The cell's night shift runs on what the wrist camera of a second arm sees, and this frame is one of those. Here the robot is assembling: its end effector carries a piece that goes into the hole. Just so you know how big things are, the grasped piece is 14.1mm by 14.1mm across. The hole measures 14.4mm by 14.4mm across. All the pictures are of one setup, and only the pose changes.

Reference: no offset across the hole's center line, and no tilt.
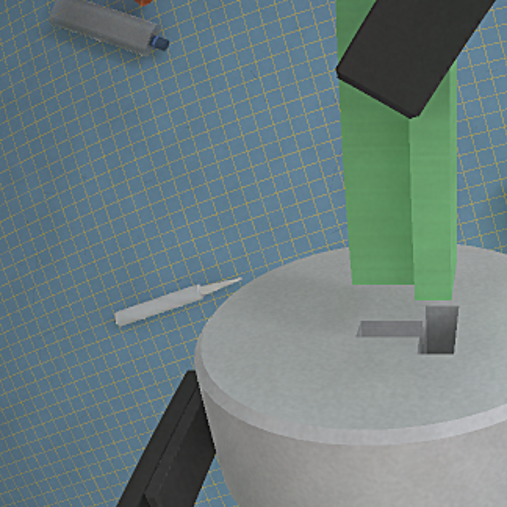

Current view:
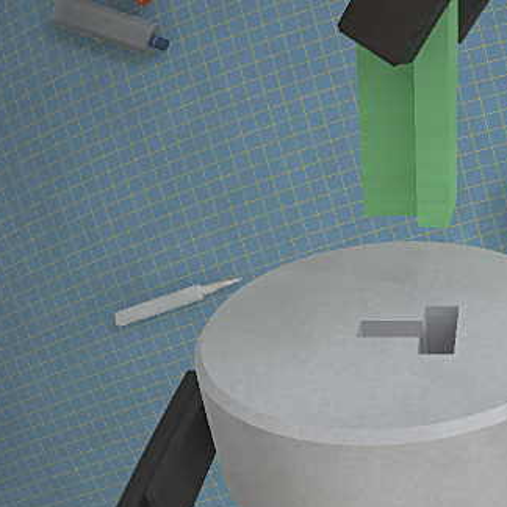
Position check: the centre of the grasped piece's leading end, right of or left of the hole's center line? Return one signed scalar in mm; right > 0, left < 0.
1
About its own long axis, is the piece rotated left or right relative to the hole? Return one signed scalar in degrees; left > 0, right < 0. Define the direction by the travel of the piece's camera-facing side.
2
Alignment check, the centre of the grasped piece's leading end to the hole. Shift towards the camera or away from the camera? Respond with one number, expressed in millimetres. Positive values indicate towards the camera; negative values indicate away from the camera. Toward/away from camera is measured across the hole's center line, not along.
19
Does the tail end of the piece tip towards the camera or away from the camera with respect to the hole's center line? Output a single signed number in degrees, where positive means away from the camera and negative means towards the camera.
0
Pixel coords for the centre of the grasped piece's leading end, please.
(409, 211)
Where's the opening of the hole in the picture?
(407, 328)

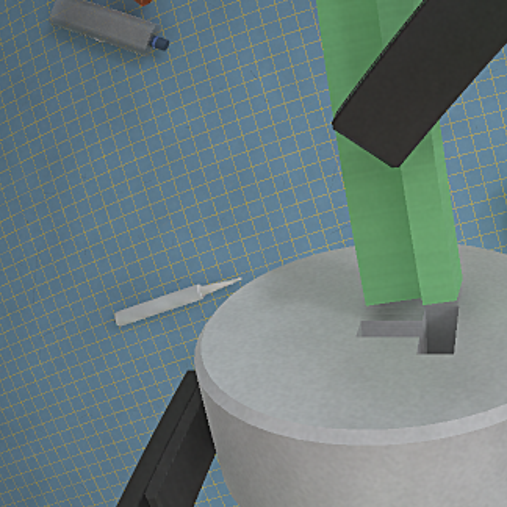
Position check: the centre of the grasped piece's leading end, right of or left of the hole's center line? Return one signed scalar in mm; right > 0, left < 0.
1
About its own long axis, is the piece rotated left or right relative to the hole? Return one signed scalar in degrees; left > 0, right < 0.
0
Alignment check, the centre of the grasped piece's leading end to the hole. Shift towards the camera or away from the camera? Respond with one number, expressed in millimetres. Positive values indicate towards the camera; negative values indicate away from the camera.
6
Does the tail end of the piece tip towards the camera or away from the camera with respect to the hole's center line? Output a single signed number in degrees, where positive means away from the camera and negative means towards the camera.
14
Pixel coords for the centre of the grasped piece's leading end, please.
(413, 295)
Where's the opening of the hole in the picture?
(407, 328)

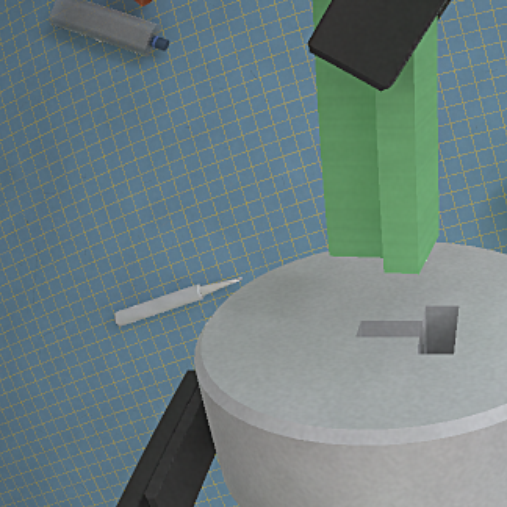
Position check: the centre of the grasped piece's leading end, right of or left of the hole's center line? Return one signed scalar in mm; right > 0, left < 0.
-3
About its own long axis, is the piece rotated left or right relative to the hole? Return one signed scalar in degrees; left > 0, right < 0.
7
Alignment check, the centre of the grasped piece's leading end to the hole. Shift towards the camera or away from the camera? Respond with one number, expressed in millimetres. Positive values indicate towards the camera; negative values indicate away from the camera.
3
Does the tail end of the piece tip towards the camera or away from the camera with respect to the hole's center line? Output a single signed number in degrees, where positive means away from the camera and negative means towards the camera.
0
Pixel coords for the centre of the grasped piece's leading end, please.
(381, 251)
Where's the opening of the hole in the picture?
(407, 328)

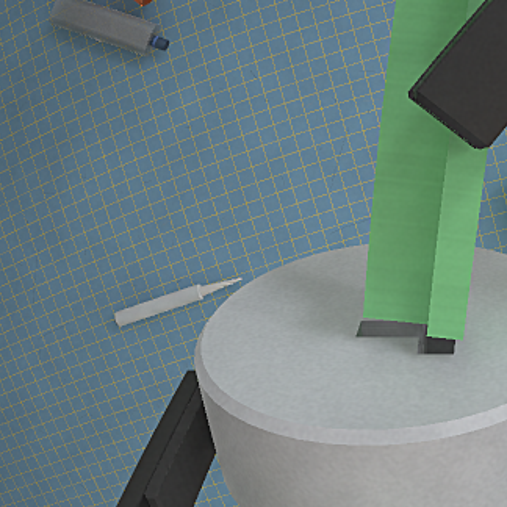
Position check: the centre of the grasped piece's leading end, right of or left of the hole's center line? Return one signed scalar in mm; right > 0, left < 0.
1
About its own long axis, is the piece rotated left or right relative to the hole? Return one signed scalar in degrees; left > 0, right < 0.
0
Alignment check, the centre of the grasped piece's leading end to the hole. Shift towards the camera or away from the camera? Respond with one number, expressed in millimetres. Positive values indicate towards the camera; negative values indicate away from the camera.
-3
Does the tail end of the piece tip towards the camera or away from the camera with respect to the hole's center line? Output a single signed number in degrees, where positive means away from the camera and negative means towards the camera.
9
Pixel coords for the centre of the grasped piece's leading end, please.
(415, 317)
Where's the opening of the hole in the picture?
(407, 328)

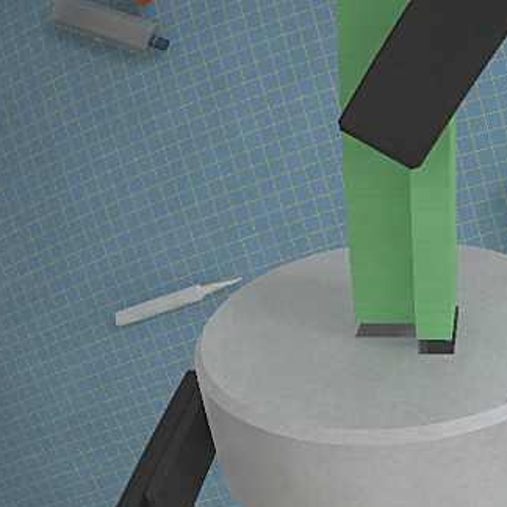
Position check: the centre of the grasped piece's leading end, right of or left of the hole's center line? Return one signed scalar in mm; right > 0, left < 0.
0
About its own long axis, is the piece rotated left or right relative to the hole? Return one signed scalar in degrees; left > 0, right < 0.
0
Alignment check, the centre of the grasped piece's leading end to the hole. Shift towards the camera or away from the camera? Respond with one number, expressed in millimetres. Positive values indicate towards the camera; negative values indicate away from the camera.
0
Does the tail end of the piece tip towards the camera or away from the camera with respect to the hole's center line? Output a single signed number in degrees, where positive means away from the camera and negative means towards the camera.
0
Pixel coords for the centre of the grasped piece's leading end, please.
(405, 315)
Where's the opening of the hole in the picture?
(407, 328)

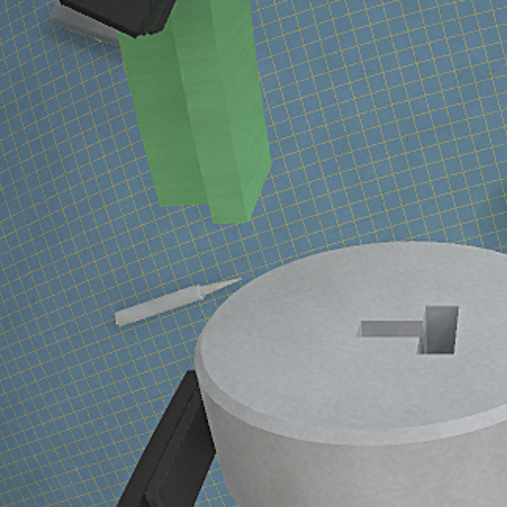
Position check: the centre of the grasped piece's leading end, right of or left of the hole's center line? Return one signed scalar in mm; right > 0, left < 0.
-25
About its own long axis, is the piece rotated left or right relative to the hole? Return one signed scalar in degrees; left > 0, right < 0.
-2
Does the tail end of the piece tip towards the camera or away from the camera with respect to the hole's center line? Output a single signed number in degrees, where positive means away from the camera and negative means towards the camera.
-14
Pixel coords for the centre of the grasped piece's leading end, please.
(211, 194)
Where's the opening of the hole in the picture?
(407, 328)

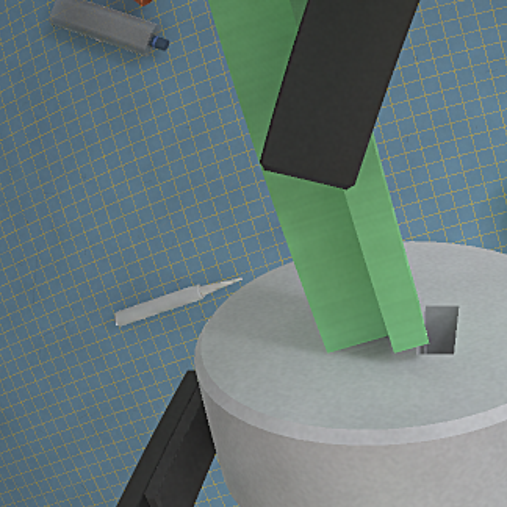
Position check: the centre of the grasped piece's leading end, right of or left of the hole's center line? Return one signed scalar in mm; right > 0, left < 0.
-5
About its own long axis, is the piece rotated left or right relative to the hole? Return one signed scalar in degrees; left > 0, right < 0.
-12
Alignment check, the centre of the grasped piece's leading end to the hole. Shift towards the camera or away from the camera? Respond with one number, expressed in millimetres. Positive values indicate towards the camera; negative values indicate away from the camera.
-3
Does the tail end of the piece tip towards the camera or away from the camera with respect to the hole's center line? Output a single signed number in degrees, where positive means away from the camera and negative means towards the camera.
-2
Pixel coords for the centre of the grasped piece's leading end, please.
(374, 331)
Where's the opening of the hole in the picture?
(407, 328)
